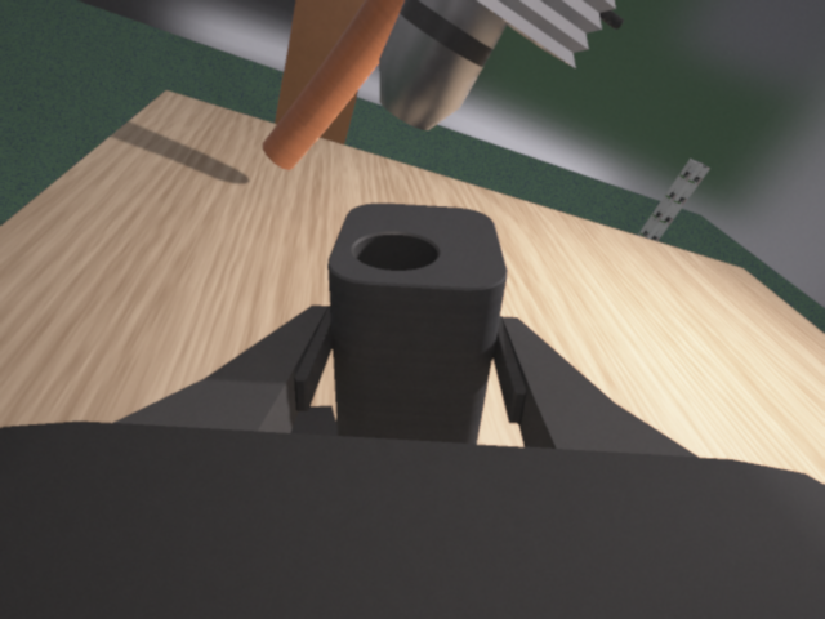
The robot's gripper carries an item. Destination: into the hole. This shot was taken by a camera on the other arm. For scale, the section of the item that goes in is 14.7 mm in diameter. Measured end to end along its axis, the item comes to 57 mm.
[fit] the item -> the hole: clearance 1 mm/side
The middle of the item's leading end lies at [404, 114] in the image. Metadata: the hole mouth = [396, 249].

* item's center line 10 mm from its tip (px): [434, 54]
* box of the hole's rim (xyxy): [353, 232, 437, 269]
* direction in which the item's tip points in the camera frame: [-0.48, 0.71, 0.51]

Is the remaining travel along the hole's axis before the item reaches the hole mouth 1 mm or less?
no
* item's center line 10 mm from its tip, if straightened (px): [407, 45]
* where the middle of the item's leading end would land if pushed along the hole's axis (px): [399, 254]

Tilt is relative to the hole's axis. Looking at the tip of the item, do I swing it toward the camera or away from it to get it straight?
Toward

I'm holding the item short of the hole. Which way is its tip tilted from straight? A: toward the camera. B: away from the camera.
B

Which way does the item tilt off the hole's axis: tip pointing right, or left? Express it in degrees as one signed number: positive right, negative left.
-26

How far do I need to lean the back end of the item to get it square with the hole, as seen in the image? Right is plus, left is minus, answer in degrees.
-26°

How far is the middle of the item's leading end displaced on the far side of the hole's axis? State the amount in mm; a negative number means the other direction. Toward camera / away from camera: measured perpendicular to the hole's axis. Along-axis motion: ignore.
-2.2

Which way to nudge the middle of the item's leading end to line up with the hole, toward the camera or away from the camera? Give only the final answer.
away
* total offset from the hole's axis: 2.4 mm
